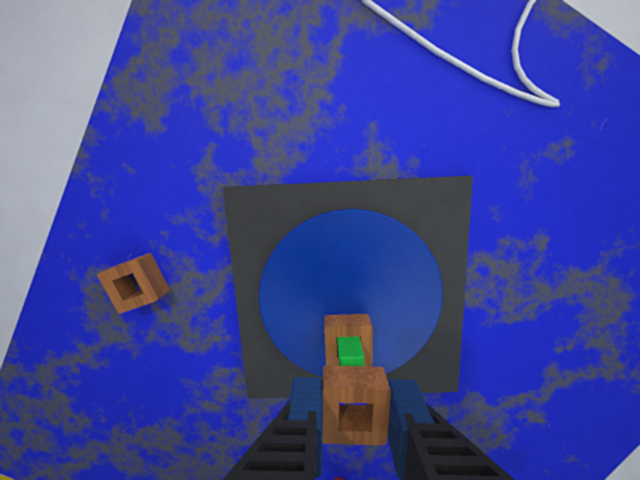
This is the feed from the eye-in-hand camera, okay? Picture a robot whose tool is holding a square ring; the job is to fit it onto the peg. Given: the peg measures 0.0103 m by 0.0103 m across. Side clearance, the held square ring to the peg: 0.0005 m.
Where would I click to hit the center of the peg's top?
x=352, y=368
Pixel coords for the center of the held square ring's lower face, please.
x=352, y=391
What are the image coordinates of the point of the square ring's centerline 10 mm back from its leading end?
x=355, y=413
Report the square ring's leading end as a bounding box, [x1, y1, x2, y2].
[321, 365, 383, 417]
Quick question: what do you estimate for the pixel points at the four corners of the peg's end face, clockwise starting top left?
x=341, y=359, x=362, y=358, x=362, y=377, x=341, y=377
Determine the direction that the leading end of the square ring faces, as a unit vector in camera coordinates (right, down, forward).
[0.01, -0.23, 0.97]
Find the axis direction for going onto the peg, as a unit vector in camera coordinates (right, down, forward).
[0.01, -0.23, 0.97]
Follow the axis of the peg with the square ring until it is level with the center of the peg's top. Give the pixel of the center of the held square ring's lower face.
x=348, y=366
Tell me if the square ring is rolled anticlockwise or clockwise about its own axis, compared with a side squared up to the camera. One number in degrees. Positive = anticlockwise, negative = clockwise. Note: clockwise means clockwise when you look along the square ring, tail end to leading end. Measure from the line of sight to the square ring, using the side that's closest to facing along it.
-8.8
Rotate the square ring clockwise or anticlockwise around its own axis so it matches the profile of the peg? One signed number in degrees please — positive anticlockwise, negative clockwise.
+3.6
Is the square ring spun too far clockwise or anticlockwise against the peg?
clockwise
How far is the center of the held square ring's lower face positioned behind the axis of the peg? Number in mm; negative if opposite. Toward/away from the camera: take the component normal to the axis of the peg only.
-1.1
